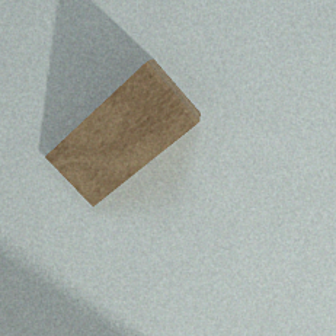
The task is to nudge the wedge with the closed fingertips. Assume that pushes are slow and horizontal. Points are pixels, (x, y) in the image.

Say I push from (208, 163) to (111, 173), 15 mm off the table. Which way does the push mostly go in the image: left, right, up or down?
left

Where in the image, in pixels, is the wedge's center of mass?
(135, 124)

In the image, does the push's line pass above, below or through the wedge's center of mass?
Below it

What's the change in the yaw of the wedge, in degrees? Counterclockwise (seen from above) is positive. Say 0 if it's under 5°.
-15
